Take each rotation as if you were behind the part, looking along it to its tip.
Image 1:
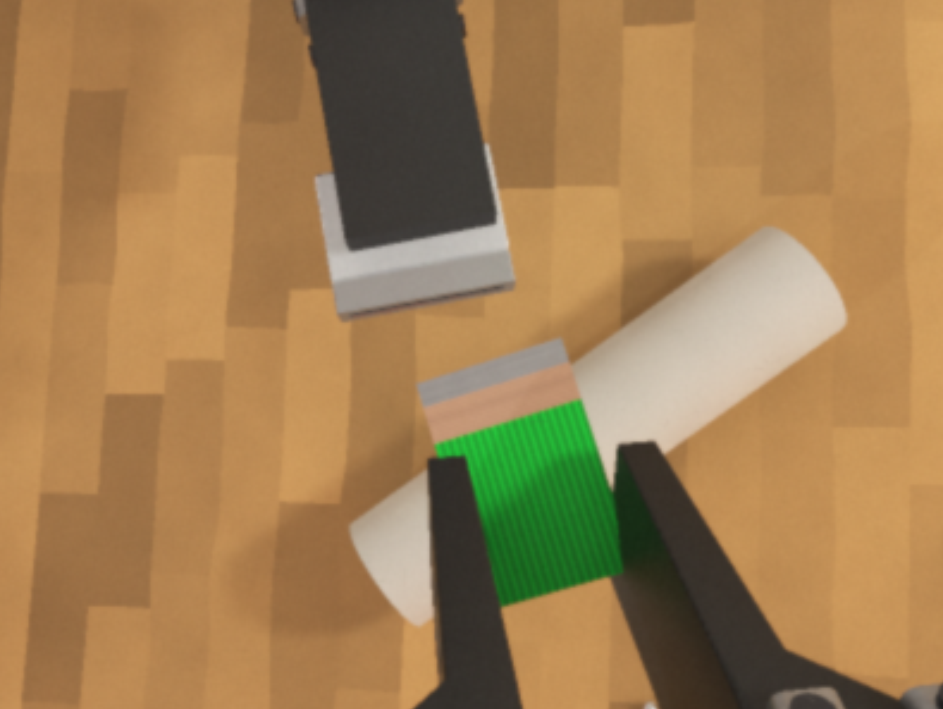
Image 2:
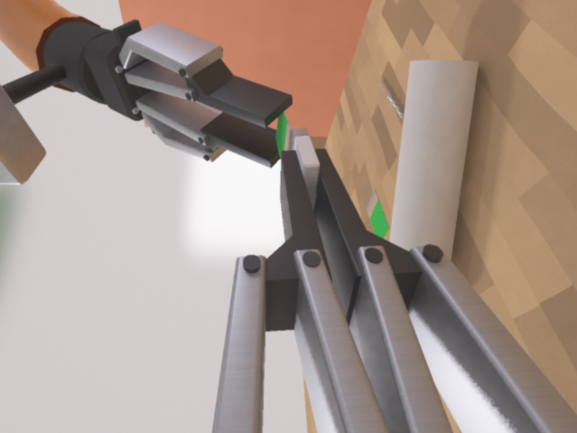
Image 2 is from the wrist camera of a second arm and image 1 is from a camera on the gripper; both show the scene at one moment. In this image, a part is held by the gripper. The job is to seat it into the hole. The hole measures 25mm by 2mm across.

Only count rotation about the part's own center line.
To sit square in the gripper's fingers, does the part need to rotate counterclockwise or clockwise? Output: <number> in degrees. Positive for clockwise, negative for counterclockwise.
+12
